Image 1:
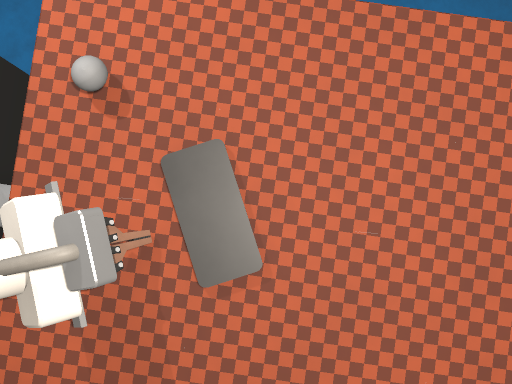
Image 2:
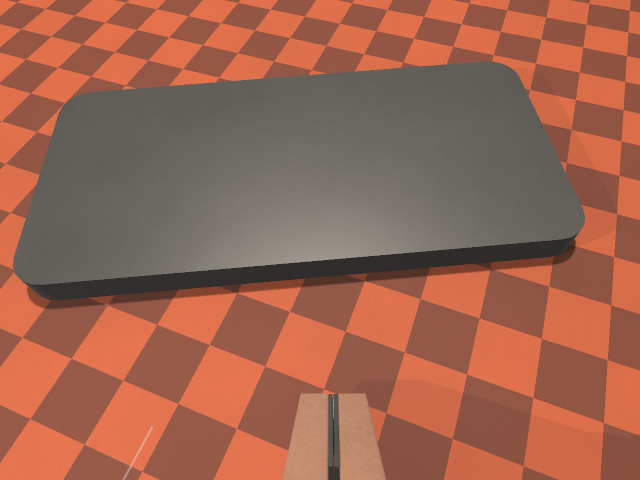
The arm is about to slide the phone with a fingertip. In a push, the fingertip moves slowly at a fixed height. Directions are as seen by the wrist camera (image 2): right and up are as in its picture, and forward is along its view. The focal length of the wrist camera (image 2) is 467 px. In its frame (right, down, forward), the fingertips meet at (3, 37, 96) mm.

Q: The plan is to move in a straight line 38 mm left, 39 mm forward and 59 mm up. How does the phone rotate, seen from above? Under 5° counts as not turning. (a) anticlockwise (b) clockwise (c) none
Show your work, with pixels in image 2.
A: The push goes from (333, 417) to (197, 161).
In image 2, it goes mostly up.
The center of mass is at (297, 166).
The push's line passes left of the center of mass.
Pushing up, left of the center of mass, turns it clockwise.
Answer: b
